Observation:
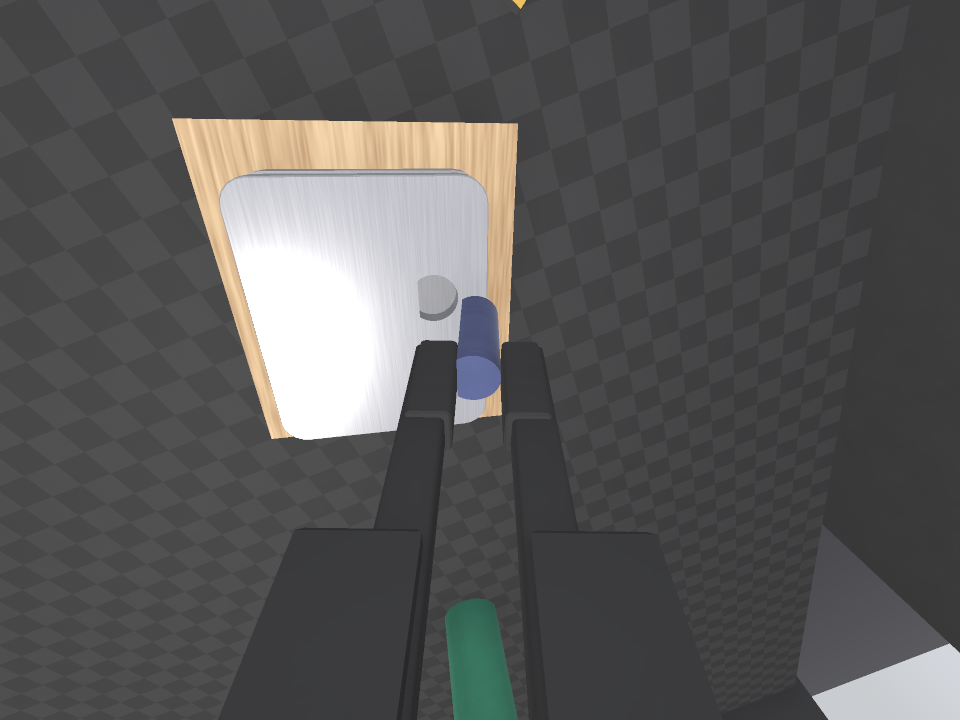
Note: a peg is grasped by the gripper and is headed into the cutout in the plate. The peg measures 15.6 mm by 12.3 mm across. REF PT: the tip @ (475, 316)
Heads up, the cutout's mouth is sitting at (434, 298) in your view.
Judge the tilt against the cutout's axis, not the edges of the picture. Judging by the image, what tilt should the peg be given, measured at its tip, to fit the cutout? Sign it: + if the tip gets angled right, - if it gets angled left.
-12°
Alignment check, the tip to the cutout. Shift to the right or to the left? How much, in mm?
Left, 12.1 mm
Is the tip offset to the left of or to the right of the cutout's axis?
Right
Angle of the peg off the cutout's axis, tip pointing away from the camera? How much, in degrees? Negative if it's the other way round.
-4
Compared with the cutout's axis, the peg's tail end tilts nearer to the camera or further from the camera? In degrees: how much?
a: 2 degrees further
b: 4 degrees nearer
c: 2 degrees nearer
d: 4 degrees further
d
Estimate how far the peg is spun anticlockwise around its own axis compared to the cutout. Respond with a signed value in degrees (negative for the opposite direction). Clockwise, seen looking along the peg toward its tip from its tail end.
0
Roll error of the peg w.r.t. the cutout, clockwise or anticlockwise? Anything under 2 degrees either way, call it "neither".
neither
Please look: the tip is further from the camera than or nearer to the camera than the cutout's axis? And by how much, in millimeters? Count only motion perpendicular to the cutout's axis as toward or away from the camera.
Further, 5.0 mm
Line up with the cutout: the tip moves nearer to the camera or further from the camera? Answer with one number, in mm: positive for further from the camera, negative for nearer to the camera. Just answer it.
-5.0
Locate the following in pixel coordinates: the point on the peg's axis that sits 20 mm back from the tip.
(474, 349)
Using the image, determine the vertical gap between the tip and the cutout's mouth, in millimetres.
14.4 mm
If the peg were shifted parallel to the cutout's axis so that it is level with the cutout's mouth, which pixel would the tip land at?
(469, 301)
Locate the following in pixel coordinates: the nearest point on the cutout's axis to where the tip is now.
(437, 313)
